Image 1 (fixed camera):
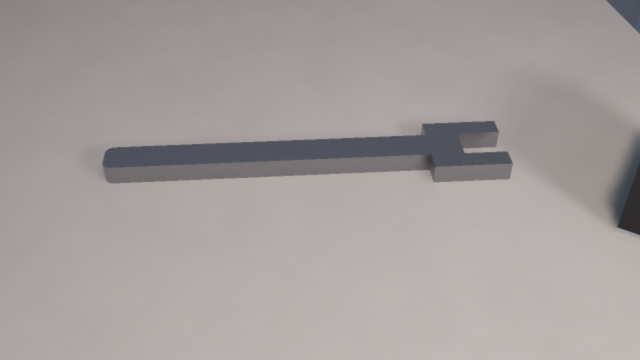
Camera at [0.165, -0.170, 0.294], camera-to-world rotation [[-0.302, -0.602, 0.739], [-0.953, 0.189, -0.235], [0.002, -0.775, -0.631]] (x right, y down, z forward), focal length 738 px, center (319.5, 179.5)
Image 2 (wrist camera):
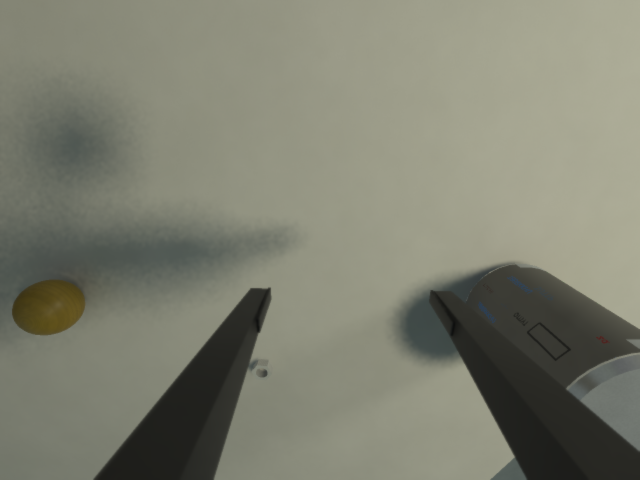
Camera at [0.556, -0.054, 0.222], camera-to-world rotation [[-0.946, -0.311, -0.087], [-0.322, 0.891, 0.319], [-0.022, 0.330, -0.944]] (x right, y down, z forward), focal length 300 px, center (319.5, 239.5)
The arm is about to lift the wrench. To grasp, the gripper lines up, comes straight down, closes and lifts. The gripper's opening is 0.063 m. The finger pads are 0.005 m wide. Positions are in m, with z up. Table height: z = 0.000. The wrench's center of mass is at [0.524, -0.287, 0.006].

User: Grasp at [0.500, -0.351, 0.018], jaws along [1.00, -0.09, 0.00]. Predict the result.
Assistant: The fingers miss it, and close on air.
